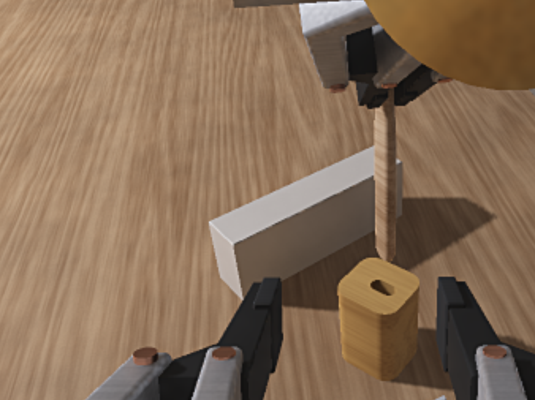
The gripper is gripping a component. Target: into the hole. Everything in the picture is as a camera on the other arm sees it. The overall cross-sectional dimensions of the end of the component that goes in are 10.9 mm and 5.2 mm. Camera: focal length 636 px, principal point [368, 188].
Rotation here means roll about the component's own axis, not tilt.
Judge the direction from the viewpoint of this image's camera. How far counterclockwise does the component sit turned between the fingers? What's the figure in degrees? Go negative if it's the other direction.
20
